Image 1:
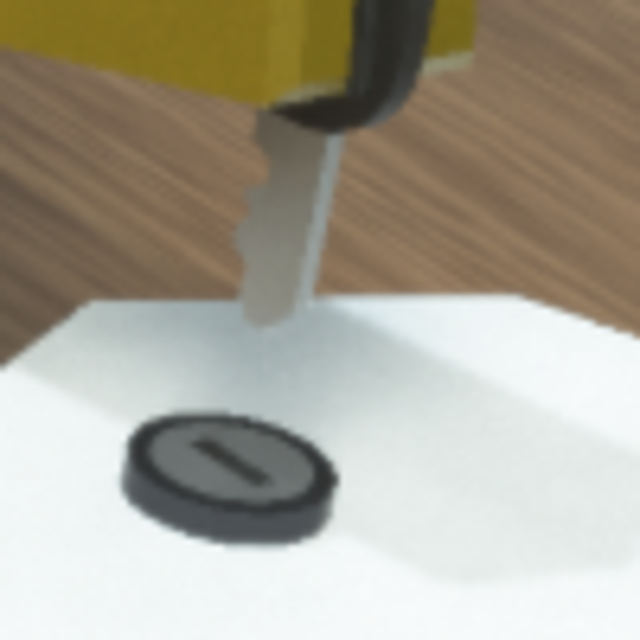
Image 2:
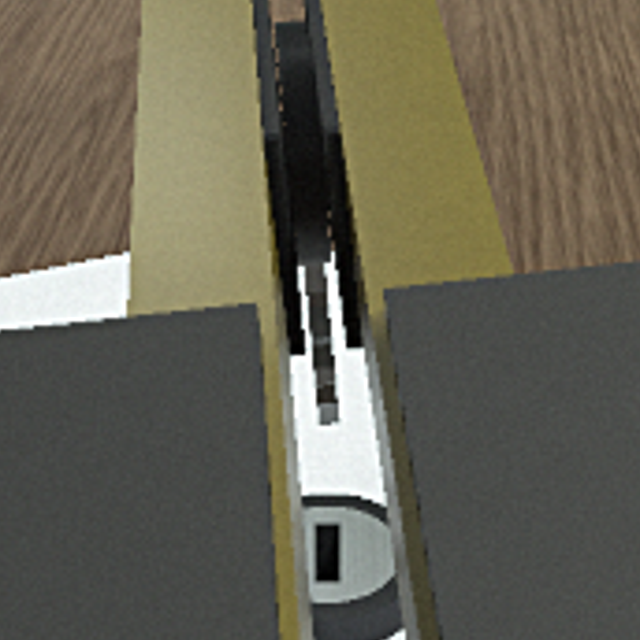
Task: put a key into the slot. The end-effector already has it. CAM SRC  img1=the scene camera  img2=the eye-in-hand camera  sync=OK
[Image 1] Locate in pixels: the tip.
(261, 322)

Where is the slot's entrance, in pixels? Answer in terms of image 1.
(231, 462)

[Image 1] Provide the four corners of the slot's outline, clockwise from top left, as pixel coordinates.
(187, 443), (209, 437), (276, 481), (254, 487)

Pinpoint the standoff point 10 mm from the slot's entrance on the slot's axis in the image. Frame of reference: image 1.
(253, 359)

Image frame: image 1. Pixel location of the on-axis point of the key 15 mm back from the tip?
(293, 158)

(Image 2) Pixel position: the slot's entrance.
(327, 552)

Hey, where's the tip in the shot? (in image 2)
(328, 416)

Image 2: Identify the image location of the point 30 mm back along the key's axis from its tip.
(300, 128)

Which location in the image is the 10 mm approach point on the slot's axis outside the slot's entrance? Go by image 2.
(323, 457)

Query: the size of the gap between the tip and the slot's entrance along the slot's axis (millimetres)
13.9 mm

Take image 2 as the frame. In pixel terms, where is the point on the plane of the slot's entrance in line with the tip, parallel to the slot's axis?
(334, 549)

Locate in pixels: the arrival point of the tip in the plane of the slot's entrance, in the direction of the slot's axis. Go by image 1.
(230, 466)

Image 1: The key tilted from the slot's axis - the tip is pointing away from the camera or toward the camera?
toward

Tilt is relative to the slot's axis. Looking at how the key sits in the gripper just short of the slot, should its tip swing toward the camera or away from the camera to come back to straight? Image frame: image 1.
Its tip should swing 4° away from the camera.

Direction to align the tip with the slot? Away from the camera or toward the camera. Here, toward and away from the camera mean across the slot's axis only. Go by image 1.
away

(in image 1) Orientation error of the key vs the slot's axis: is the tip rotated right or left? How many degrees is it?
right, 1°

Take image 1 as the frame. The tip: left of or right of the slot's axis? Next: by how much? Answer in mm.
0.0 mm

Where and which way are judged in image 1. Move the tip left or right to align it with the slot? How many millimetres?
0.0 mm

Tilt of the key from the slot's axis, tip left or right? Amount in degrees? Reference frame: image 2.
right, 3°

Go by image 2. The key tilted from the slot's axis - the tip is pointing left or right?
right
